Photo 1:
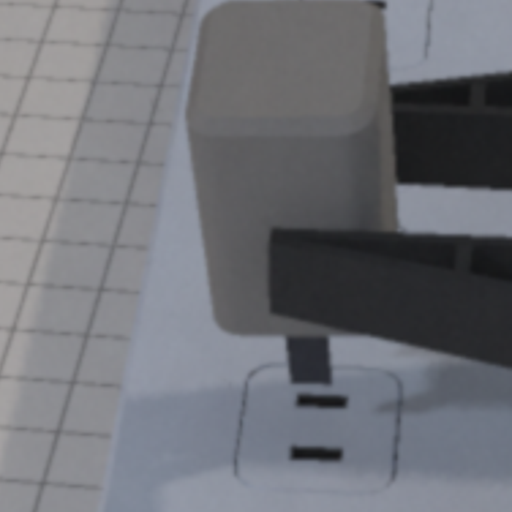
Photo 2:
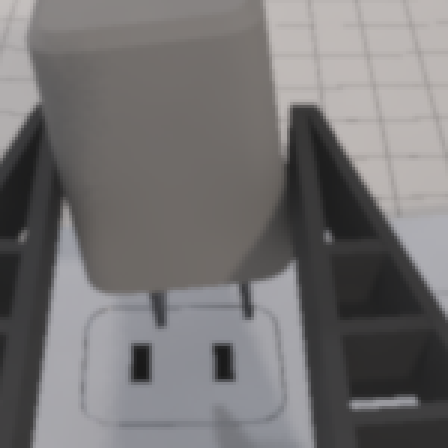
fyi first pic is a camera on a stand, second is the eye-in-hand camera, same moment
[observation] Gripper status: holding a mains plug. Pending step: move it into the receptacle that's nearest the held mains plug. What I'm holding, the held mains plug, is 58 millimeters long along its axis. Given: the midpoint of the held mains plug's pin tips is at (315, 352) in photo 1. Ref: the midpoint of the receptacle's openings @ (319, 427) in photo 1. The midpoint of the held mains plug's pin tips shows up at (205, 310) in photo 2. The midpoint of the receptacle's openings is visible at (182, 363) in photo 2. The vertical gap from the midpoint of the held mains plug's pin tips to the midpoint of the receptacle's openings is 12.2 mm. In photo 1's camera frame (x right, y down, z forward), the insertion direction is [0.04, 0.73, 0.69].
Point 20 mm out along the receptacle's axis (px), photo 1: (320, 325)
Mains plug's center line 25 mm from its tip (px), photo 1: (303, 233)
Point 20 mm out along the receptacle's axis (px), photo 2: (184, 281)
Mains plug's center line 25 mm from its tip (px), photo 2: (182, 187)
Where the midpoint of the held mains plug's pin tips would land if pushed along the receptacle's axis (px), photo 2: (203, 358)
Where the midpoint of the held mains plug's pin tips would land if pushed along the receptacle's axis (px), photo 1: (314, 413)

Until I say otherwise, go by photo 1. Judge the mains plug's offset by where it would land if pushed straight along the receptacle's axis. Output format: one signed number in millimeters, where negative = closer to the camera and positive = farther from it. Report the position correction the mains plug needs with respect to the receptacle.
-3

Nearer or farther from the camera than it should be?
farther

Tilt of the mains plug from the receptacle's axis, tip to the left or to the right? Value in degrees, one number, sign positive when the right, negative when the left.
4

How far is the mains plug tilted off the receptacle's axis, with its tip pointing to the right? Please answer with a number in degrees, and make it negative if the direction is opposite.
4

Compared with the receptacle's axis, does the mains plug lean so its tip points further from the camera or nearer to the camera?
Further

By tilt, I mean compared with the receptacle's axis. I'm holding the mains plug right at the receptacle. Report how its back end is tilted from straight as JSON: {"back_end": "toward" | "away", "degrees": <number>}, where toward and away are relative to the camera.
{"back_end": "toward", "degrees": 8}

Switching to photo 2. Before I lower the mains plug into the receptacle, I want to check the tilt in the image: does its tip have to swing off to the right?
No

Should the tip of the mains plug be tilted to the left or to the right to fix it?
The tip should be tilted to the left.
